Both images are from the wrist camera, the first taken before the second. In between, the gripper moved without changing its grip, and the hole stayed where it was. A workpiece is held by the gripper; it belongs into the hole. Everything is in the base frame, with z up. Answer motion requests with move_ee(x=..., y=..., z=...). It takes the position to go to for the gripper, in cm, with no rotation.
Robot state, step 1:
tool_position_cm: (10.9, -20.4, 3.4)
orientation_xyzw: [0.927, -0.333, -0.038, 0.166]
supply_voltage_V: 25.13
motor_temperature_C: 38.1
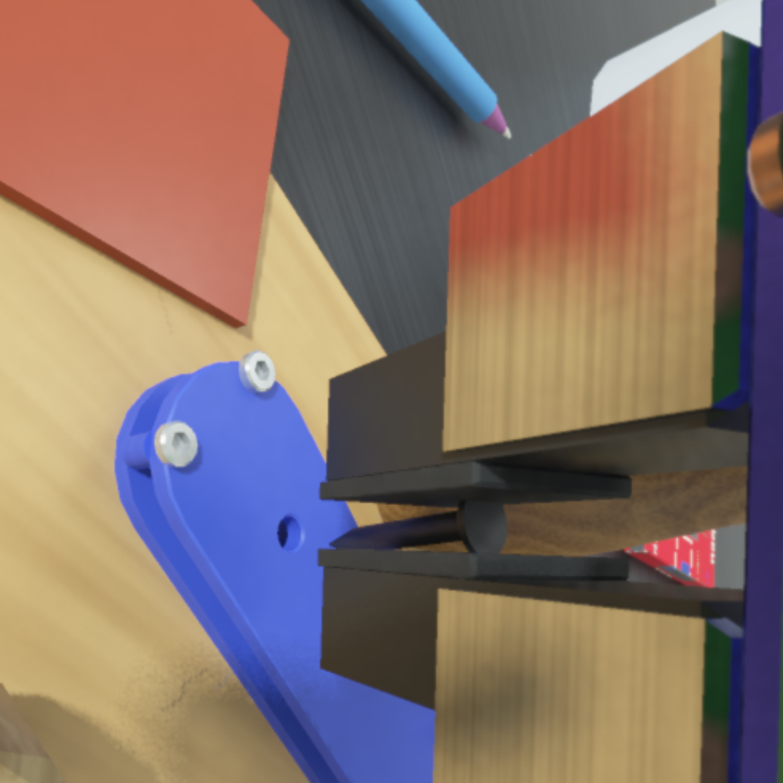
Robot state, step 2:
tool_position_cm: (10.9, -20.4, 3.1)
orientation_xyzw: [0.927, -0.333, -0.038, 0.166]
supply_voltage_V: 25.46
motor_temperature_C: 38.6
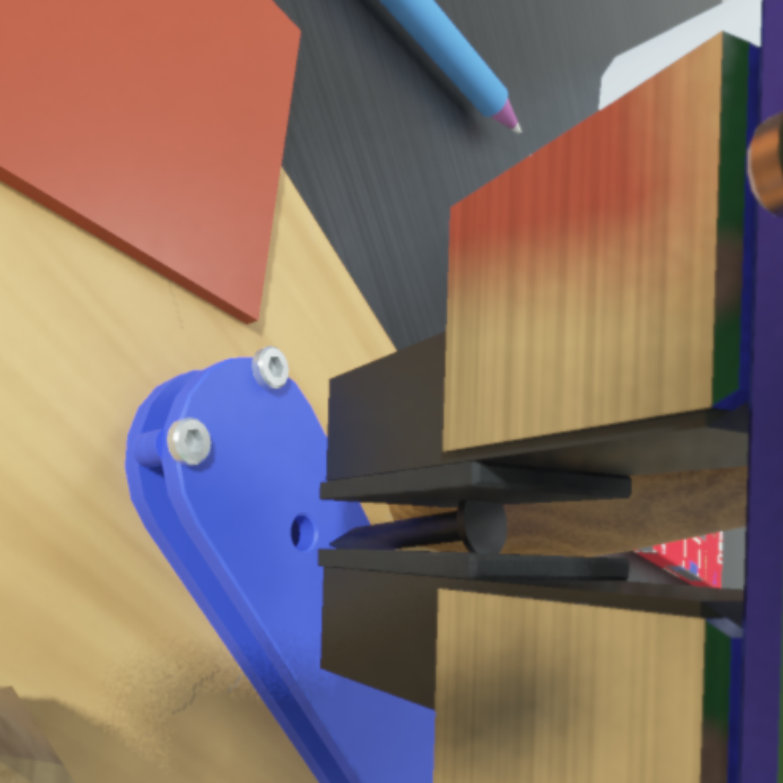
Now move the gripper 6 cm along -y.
move_ee(x=10.9, y=-26.4, z=3.1)

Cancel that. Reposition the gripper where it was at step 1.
move_ee(x=10.9, y=-20.4, z=3.4)
